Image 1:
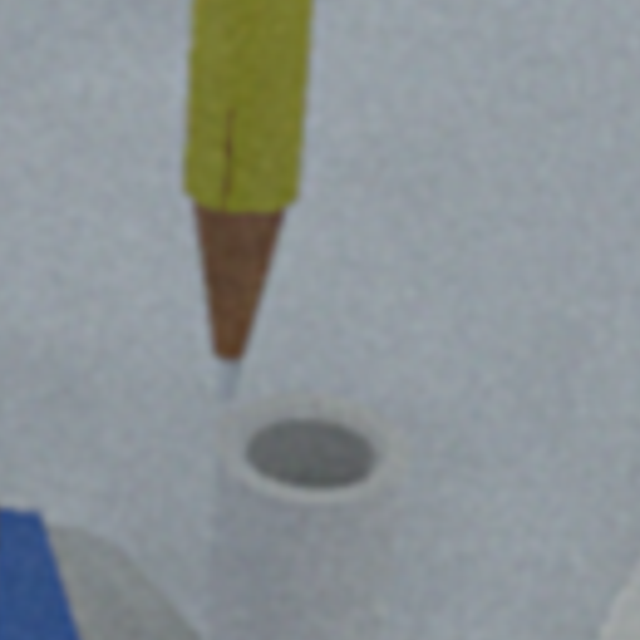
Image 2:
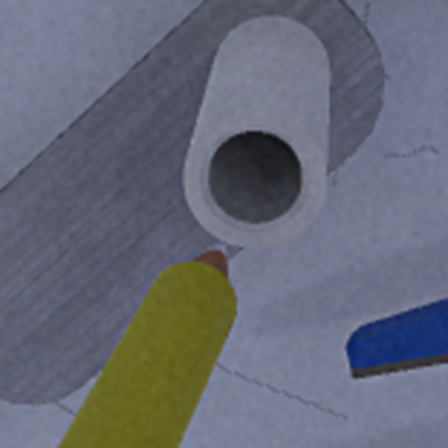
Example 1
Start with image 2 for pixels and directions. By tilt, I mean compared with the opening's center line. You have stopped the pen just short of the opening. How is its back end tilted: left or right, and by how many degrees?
Left, 5.5°

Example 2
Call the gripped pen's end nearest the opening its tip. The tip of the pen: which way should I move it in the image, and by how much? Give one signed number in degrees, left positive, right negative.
5.5°

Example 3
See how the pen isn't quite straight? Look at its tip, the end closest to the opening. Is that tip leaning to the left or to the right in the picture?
Right

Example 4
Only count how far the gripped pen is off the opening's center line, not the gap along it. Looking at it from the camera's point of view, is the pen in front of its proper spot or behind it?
behind

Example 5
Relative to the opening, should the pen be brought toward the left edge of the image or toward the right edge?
It should be brought toward the right edge.
